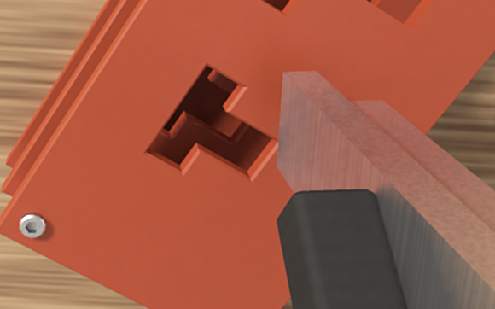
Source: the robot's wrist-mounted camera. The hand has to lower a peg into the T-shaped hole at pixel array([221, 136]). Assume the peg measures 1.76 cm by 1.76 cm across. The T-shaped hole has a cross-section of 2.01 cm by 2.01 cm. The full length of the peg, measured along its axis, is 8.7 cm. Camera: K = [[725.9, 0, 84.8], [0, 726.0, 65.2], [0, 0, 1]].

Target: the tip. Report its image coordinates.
(330, 118)

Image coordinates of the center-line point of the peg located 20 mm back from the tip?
(379, 169)

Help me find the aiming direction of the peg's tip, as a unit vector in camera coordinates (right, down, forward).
[-0.04, -0.30, 0.95]

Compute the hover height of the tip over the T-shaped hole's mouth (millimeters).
7.5

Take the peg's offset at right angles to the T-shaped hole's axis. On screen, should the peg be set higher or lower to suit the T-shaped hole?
lower

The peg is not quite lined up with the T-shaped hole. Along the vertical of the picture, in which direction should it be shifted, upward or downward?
Downward

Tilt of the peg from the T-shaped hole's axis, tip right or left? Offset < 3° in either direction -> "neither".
neither

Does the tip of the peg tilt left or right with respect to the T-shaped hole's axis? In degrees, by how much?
1° left

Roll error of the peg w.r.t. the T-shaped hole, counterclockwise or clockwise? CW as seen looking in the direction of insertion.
Counterclockwise

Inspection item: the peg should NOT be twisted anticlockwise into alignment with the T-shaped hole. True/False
True

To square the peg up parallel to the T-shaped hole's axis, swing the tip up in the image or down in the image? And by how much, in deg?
2° up
